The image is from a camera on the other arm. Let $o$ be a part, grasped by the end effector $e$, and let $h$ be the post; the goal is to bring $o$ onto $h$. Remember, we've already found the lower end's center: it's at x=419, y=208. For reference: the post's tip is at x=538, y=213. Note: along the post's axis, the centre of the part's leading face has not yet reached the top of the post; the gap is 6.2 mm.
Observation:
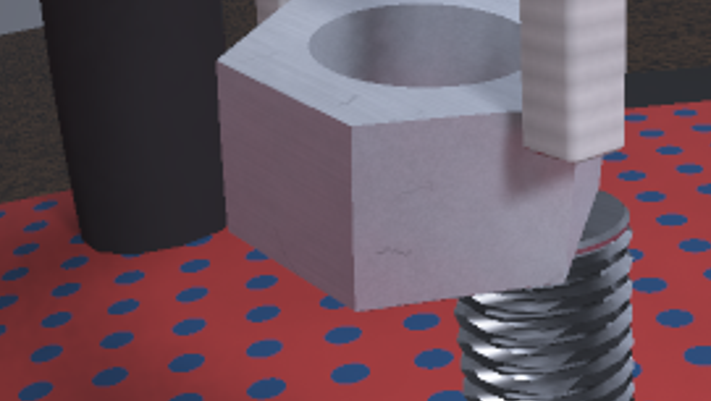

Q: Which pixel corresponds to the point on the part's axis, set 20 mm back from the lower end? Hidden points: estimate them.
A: x=424, y=45

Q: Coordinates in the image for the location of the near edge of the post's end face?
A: x=545, y=247

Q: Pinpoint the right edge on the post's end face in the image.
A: x=623, y=206

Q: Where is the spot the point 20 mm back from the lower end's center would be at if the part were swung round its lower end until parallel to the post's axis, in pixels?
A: x=406, y=38

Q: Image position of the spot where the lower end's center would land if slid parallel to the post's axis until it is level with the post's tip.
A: x=424, y=257

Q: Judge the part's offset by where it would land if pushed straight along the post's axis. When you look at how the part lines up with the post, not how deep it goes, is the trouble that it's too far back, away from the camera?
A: No

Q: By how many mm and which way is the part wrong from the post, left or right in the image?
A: 14.4 mm left

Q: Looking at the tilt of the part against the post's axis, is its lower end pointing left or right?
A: Left

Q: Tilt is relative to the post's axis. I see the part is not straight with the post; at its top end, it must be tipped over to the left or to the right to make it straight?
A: It must be tipped to the left.

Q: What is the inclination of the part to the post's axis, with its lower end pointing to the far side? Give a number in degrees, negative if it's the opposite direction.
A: 8

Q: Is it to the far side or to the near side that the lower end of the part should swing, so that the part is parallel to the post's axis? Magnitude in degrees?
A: Near side, 8°

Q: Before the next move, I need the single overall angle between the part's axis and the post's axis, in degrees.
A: 10°
